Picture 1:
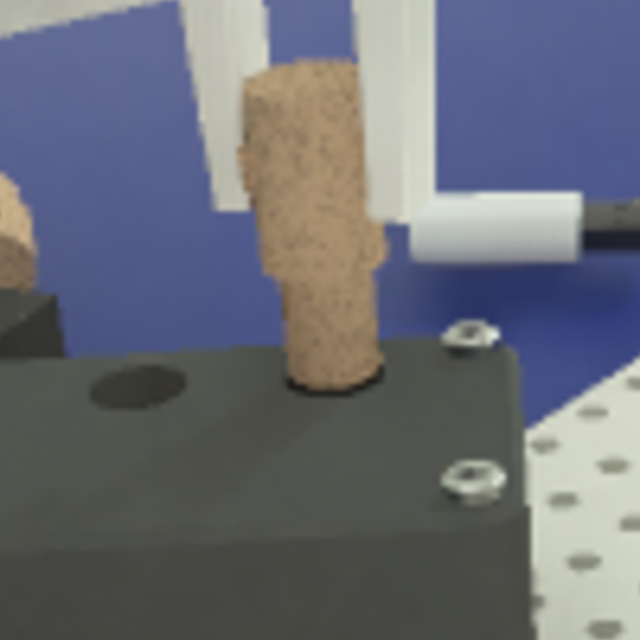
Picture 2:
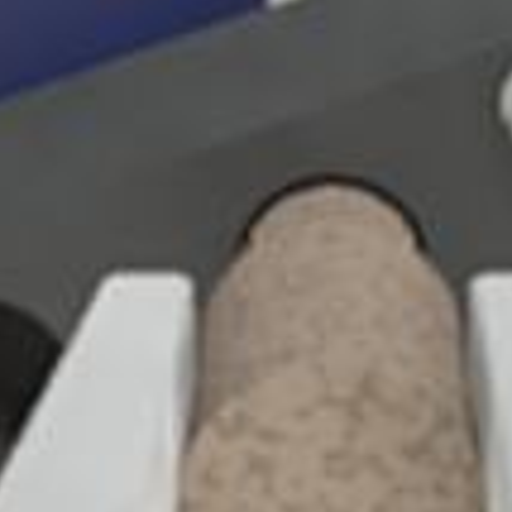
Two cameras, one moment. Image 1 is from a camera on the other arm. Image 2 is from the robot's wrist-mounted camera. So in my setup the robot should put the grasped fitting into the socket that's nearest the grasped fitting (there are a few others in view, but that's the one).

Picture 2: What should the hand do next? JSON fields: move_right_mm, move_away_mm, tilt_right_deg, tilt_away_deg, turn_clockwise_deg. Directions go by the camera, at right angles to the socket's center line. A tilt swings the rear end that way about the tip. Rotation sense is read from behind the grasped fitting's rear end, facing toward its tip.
{"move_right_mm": 0.0, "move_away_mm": 0.2, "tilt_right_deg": 0, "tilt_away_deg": 0, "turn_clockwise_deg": 0}
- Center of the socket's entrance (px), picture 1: [334, 375]
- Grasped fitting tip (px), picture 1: [334, 368]
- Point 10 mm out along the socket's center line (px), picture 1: [326, 294]
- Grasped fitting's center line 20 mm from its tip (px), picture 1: [318, 204]
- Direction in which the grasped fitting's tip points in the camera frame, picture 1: [0.05, 0.89, 0.46]
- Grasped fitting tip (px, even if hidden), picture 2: [331, 270]
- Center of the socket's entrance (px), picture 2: [331, 268]
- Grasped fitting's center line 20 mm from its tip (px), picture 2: [331, 393]
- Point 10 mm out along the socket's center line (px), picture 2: [332, 325]
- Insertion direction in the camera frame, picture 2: [0.00, -0.35, 0.94]
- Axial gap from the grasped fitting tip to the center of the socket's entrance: 0.8 mm
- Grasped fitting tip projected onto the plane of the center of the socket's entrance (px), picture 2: [331, 266]
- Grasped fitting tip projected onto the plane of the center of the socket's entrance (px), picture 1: [334, 374]
